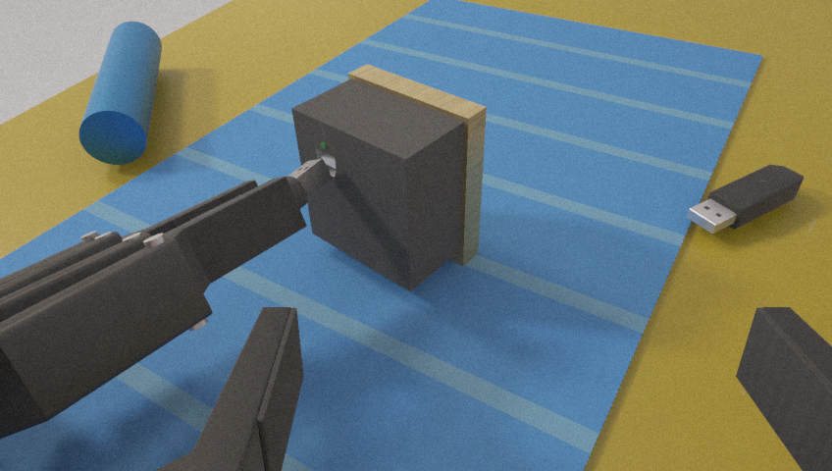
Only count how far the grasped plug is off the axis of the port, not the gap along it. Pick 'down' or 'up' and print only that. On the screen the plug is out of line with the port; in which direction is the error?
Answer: down

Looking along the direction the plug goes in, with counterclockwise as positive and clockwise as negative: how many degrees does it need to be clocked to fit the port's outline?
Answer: -27°

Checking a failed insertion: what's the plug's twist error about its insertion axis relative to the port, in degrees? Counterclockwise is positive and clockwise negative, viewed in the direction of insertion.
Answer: 27°

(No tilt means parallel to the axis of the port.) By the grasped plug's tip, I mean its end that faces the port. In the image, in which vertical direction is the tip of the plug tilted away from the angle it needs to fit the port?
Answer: Up

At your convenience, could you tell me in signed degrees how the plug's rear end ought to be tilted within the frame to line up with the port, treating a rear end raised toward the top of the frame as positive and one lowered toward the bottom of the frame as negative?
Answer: +6°
